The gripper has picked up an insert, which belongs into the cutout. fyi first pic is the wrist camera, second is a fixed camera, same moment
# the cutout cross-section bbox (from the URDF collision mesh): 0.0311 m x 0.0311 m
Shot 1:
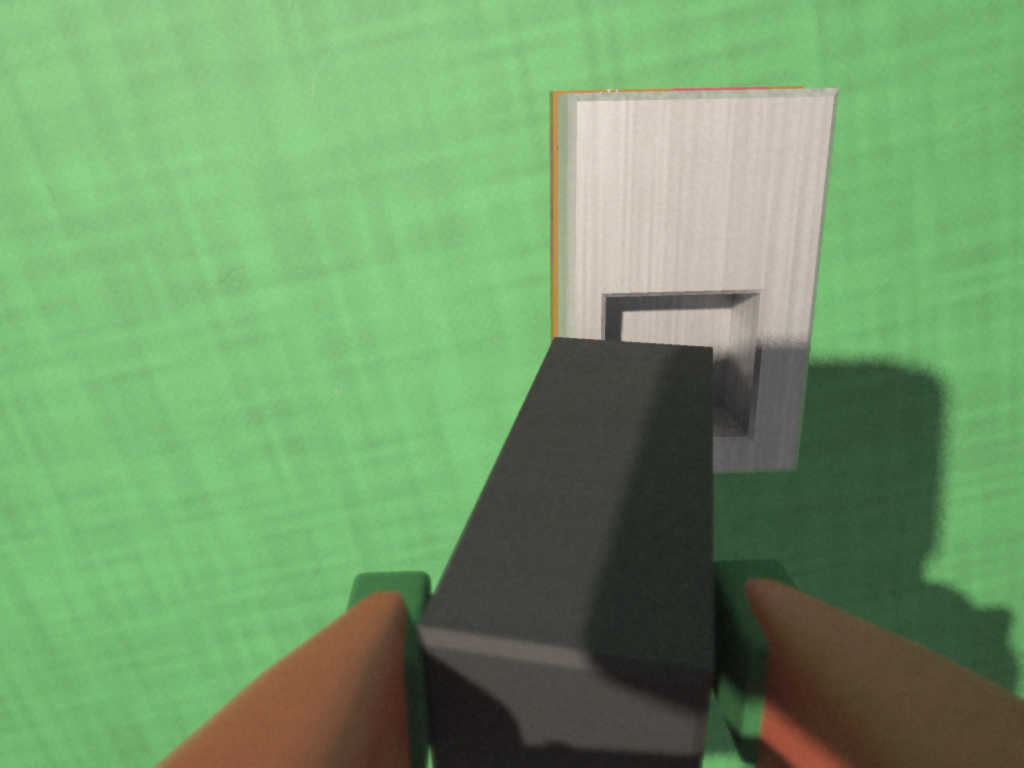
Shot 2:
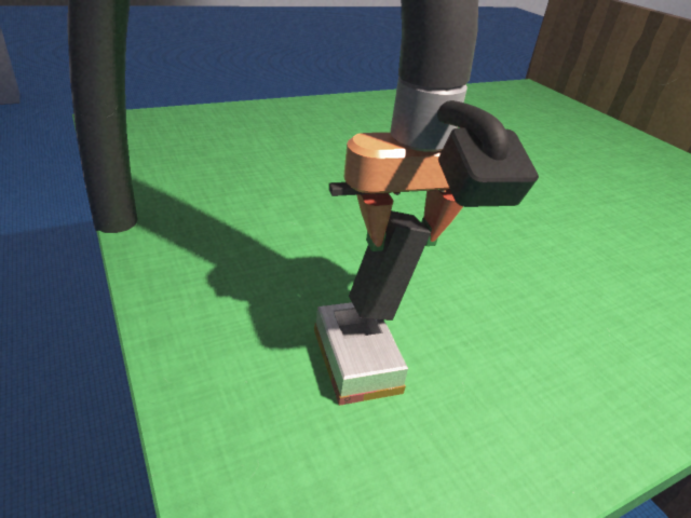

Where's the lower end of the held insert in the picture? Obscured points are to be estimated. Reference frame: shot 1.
[629, 408]

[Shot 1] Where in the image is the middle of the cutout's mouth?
[680, 370]

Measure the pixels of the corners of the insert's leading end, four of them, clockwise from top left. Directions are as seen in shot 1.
[561, 340], [705, 349], [694, 474], [561, 460]

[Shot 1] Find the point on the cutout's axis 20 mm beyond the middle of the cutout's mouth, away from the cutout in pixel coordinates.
[707, 404]

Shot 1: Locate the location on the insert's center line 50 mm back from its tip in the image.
[596, 568]

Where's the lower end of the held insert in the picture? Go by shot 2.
[369, 309]

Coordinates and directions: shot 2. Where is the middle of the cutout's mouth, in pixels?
[357, 321]

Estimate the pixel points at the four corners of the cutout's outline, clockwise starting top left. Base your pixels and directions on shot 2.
[333, 310], [369, 306], [381, 332], [344, 337]

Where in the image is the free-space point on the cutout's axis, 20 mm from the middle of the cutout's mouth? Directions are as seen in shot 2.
[360, 303]

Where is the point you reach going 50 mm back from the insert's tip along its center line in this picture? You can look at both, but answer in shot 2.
[391, 256]

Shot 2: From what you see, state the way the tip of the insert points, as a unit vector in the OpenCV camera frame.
[-0.31, 0.86, 0.41]

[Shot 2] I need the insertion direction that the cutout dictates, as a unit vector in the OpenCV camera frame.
[-0.09, 0.80, 0.60]

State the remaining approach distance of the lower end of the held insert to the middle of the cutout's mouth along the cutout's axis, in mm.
6.6 mm

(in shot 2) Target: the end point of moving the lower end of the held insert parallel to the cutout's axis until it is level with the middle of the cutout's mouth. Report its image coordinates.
[368, 315]

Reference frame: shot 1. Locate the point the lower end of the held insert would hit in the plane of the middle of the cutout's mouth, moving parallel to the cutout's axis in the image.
[623, 397]

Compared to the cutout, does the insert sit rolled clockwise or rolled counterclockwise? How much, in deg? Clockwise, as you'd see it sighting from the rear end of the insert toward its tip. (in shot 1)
0°

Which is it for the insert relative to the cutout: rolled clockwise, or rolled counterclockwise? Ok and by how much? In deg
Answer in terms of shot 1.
0°

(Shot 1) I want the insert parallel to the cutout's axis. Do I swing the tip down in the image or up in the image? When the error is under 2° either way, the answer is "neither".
Down

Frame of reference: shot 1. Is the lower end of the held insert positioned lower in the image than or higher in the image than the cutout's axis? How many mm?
Lower, 5.6 mm

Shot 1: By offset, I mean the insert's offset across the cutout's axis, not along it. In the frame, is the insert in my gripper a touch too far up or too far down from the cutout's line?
down

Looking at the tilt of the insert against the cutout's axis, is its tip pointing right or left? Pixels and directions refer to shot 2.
Left

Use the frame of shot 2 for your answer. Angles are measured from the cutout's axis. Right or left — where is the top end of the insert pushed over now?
It is pushed over to the right.
